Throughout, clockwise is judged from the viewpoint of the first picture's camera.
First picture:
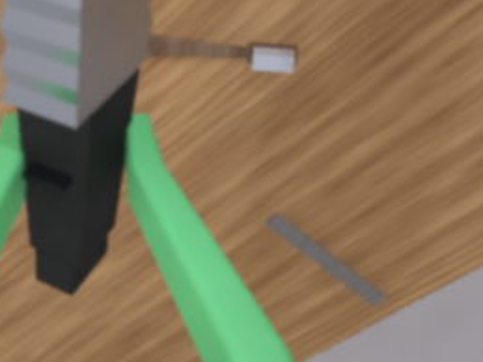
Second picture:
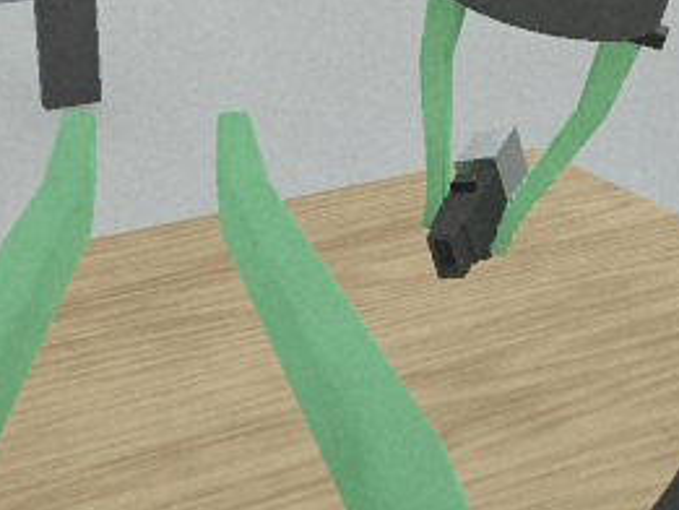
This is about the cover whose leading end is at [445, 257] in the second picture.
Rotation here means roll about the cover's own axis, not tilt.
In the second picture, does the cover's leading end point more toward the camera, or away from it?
Toward

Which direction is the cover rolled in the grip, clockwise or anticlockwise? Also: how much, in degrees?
Clockwise, 30.3 degrees

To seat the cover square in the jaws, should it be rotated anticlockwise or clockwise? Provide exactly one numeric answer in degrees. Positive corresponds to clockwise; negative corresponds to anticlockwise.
-30.3
